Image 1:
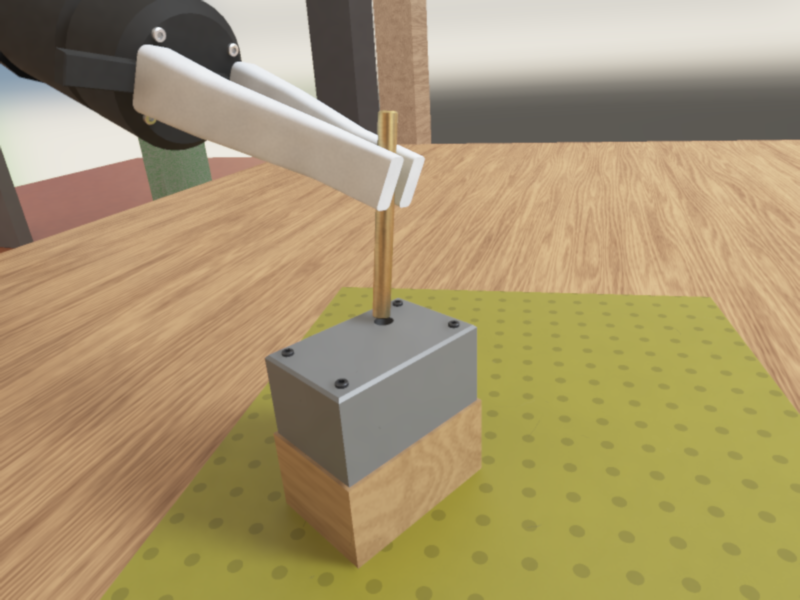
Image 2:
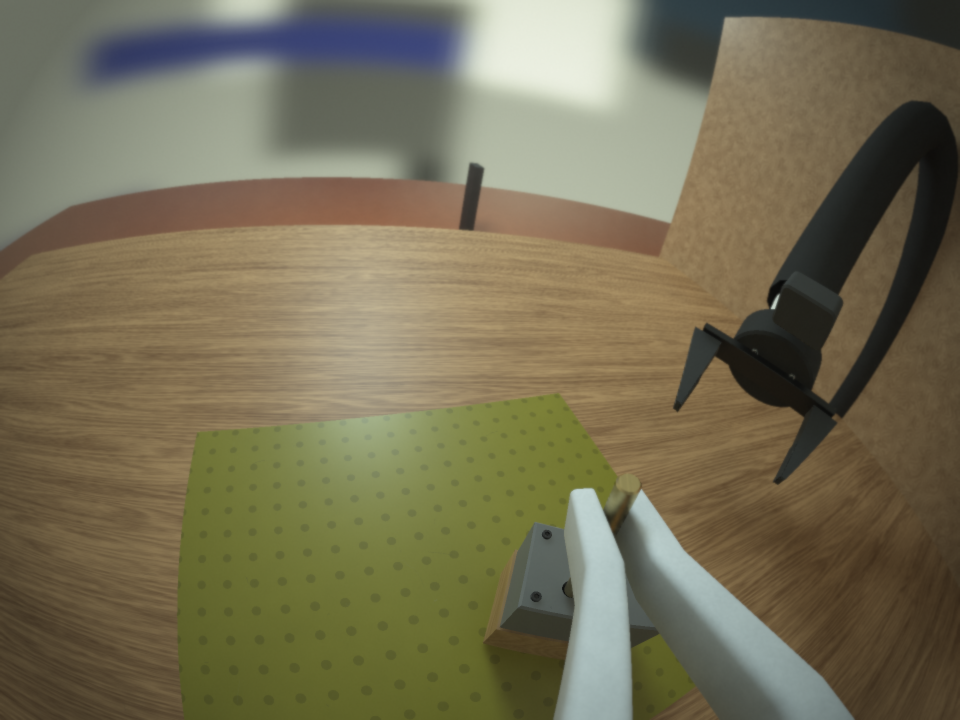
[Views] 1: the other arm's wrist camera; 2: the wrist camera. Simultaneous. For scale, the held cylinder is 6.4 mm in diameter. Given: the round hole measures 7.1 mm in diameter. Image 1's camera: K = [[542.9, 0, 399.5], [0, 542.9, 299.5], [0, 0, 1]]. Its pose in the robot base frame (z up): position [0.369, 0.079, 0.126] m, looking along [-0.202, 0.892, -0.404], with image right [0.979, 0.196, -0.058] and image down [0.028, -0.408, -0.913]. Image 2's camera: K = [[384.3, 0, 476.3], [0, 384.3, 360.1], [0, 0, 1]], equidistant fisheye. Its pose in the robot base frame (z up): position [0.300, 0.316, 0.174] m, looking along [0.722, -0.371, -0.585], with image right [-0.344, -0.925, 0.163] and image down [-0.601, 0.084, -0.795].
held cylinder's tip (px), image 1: (381, 316)
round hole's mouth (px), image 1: (383, 321)
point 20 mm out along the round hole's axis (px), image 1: (379, 267)
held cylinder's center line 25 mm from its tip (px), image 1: (383, 246)
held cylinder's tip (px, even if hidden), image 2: (572, 590)
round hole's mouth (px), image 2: (571, 589)
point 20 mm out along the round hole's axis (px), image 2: (592, 568)
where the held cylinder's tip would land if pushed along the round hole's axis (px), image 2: (571, 591)
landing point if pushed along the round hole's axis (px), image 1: (381, 320)
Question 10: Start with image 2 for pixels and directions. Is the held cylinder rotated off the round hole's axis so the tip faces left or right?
right
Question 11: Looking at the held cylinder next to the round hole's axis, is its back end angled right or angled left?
left
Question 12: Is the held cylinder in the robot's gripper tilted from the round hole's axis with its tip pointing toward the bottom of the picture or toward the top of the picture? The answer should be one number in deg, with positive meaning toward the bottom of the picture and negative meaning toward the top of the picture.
1
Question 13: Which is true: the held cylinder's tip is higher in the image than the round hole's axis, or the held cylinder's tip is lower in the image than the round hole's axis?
lower
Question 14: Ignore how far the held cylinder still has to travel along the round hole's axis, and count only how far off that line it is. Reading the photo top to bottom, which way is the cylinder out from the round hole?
Toward the bottom
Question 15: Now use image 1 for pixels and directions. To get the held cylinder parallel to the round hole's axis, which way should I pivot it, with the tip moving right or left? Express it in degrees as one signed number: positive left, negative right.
-6
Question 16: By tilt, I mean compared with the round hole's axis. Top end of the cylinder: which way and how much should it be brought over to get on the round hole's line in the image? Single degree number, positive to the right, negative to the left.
-6°
